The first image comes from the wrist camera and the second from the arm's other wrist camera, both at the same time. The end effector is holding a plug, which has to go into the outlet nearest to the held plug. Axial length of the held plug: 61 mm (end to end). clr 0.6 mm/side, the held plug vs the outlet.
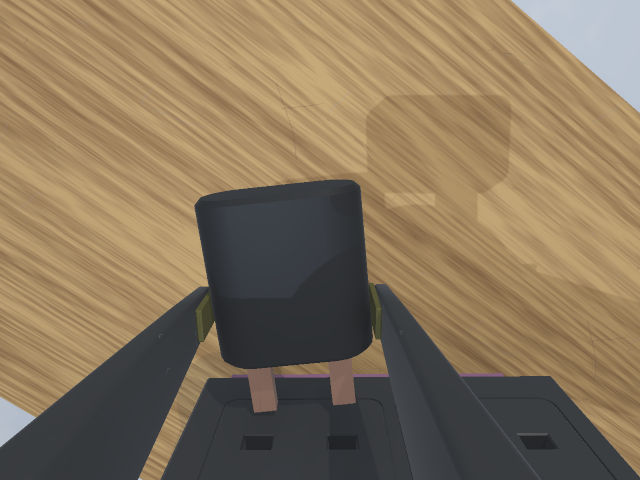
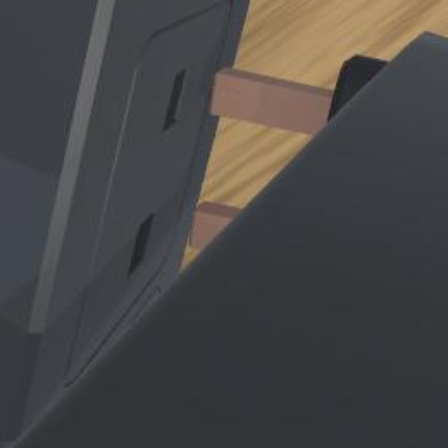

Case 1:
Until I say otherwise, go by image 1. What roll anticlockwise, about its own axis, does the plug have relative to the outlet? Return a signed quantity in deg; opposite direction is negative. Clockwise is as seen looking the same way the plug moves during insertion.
1
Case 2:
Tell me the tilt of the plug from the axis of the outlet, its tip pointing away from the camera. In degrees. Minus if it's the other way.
0
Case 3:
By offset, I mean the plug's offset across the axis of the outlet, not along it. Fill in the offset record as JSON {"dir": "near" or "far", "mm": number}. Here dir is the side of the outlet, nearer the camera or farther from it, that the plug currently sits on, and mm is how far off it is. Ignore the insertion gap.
{"dir": "far", "mm": 11}
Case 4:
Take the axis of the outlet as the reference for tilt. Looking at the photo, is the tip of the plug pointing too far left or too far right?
It's pointing too far right.
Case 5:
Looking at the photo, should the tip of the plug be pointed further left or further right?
It should be pointed further left.
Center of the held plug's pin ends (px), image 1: (305, 404)
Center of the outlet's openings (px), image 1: (300, 441)
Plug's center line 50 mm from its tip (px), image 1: (282, 232)
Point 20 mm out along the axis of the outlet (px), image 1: (297, 372)
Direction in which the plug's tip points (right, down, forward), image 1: [0.11, 0.96, 0.25]
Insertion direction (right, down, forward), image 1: [0.02, 0.97, 0.25]
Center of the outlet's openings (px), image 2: (158, 173)
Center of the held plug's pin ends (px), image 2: (204, 158)
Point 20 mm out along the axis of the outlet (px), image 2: (300, 214)
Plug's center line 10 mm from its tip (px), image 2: (269, 171)
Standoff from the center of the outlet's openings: 3 mm
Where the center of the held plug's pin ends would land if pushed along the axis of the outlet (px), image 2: (184, 152)
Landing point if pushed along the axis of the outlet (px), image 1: (305, 414)
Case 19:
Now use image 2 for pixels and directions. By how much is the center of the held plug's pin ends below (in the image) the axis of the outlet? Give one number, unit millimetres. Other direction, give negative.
-4
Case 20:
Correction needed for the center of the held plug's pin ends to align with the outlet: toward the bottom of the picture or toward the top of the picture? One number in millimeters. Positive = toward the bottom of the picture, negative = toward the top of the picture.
4
